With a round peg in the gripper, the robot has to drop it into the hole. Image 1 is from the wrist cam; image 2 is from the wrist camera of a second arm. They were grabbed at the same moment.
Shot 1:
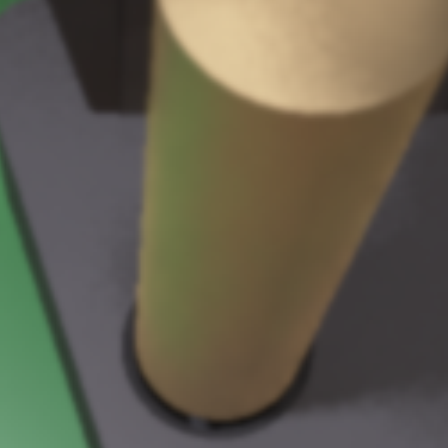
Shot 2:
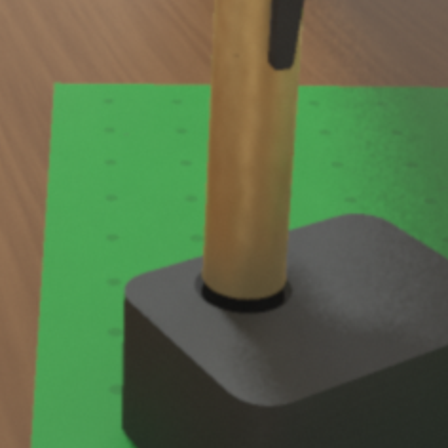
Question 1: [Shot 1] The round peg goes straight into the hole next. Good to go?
Yes. It's lined up and straight, so slide it straight in.
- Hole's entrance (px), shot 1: (217, 346)
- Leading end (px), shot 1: (218, 339)
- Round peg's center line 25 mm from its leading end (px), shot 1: (237, 267)
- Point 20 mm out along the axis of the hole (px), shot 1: (231, 293)
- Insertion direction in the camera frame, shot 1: [0.00, 0.23, 0.97]
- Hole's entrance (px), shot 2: (243, 287)
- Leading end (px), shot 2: (243, 276)
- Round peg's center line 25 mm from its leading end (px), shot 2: (248, 184)
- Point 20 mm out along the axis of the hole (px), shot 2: (247, 214)
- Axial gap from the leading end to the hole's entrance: 3 mm
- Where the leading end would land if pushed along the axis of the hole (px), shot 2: (243, 287)
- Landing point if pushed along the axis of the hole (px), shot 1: (217, 346)
